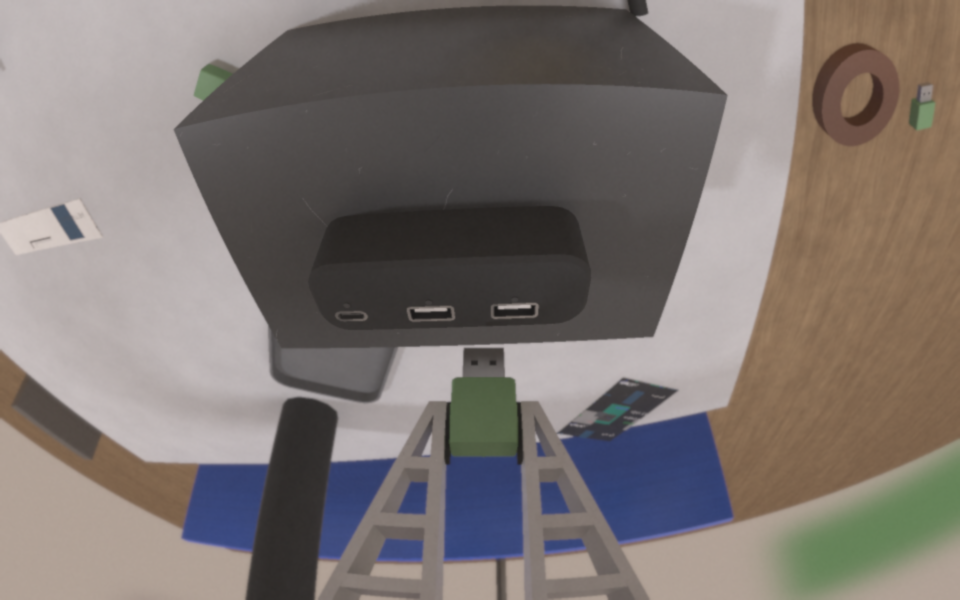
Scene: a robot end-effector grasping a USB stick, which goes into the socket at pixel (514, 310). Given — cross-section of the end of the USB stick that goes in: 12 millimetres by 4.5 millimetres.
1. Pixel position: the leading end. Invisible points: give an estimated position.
(483, 351)
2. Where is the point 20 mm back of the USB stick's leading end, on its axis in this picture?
(483, 410)
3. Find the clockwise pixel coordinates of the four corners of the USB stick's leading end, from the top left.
(463, 346), (504, 346), (503, 355), (463, 355)
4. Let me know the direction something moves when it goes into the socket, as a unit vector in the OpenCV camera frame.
[-0.01, -0.73, 0.68]
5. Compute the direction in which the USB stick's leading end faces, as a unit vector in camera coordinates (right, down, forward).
[0.00, -0.75, 0.67]
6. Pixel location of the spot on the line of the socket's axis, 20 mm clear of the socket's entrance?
(518, 366)
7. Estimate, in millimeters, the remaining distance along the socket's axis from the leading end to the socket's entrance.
8.8 mm
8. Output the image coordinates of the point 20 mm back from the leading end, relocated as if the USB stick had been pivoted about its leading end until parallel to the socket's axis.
(484, 410)
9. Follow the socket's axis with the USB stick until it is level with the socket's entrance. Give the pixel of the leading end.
(483, 328)
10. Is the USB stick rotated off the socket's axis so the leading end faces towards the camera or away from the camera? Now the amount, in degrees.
1° towards
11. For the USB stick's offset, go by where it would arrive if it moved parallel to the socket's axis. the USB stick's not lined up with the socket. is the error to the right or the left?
to the left
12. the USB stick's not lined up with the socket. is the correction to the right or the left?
to the right
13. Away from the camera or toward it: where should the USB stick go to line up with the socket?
Toward it
